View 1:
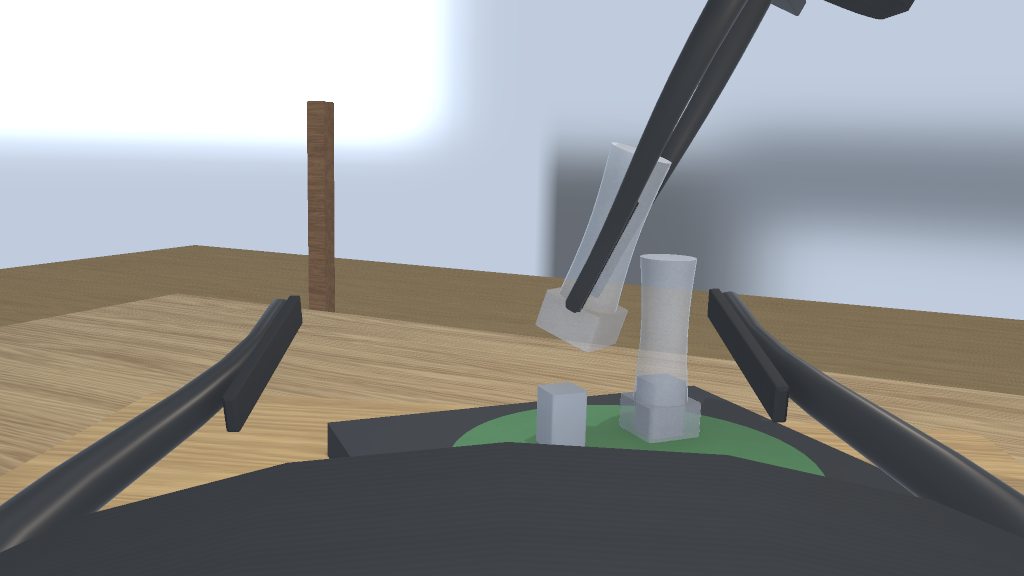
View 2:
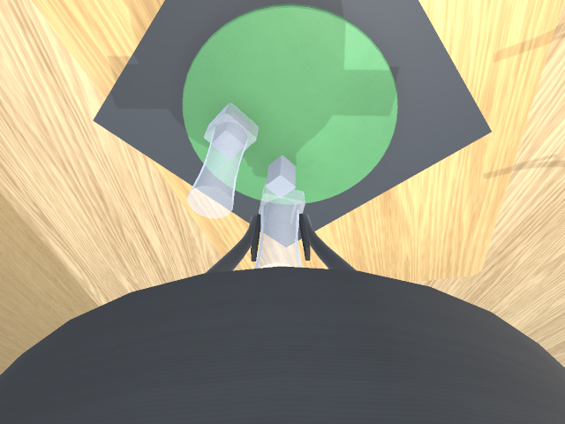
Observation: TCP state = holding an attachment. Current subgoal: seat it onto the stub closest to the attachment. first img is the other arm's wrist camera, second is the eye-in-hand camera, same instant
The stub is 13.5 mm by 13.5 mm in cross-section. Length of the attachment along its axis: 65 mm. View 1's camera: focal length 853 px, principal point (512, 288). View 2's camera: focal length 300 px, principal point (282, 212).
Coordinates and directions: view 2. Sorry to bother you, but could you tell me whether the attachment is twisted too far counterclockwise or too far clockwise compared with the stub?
Counterclockwise
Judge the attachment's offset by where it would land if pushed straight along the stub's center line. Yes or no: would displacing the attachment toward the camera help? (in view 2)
No
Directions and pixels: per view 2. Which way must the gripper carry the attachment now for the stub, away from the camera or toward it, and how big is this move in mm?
Away from the camera, 4.3 mm.
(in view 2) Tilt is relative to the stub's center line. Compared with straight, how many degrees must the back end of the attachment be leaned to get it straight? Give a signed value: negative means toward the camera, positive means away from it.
+18°
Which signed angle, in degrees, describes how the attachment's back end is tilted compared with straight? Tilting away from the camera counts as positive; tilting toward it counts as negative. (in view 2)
-18°
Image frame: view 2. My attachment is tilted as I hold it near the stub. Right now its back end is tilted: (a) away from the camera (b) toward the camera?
b
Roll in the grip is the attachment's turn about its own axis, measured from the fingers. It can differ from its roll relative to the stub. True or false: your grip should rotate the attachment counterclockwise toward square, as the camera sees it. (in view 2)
True
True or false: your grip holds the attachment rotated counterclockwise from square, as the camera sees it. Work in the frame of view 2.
False
